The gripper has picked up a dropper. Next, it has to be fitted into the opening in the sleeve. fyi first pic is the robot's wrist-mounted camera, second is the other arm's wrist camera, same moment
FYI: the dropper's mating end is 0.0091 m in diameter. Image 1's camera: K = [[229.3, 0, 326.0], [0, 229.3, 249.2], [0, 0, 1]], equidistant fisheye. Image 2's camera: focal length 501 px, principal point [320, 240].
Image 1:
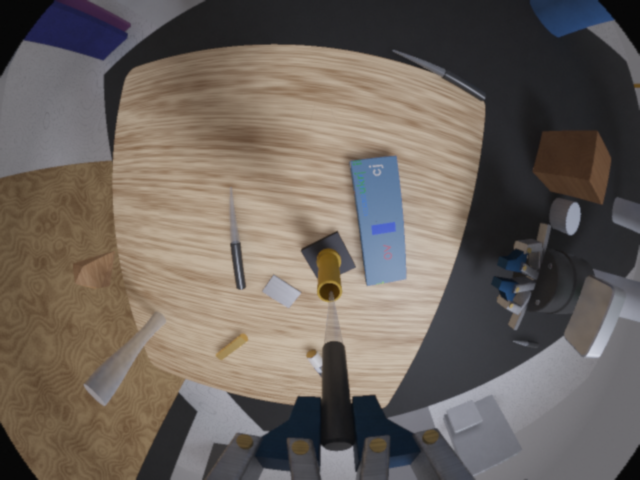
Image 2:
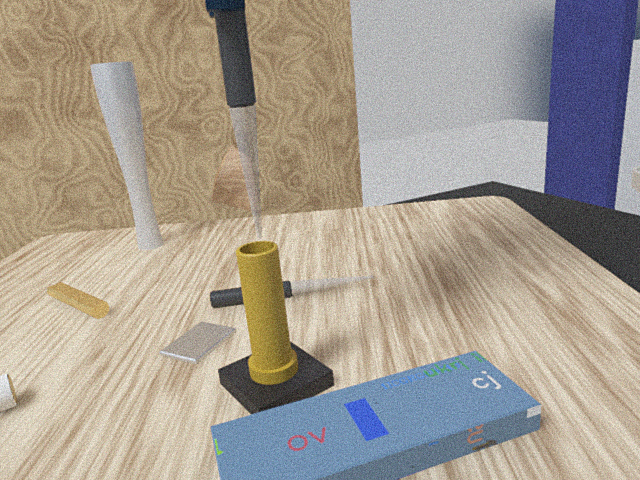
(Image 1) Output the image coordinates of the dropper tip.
[331, 292]
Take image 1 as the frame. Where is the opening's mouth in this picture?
[329, 292]
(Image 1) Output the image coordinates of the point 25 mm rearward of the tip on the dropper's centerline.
[332, 316]
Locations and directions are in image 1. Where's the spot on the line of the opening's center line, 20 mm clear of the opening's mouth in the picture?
[329, 309]
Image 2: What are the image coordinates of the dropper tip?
[259, 237]
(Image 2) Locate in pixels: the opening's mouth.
[256, 247]
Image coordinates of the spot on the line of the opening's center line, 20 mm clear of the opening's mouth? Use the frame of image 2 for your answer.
[249, 197]
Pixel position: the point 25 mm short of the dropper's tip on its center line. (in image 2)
[251, 172]
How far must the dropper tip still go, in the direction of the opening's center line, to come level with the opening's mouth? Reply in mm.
4.1 mm
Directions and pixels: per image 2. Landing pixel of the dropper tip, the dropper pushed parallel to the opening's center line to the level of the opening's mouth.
[261, 247]
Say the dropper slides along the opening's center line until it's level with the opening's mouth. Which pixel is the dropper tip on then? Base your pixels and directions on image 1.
[331, 289]
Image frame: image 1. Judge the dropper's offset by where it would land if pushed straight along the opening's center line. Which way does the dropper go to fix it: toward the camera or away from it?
Away from the camera, 1.7 mm.
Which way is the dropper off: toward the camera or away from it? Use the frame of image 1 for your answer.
Toward the camera, 1.7 mm.
